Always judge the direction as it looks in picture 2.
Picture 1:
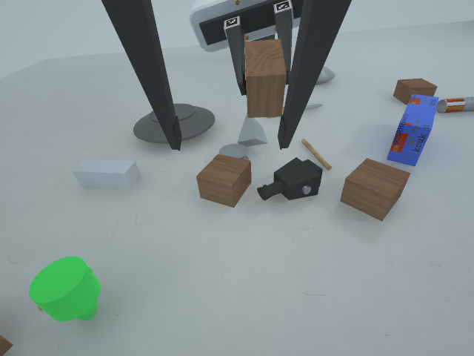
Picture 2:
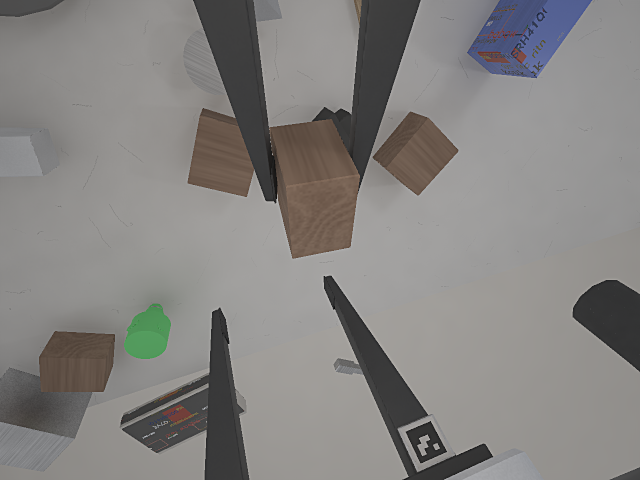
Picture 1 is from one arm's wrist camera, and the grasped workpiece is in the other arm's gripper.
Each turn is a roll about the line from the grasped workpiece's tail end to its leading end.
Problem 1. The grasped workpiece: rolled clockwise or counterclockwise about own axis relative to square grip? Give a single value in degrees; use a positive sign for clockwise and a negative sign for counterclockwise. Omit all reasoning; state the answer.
-13

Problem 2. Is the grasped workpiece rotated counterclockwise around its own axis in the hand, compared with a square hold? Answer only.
Yes
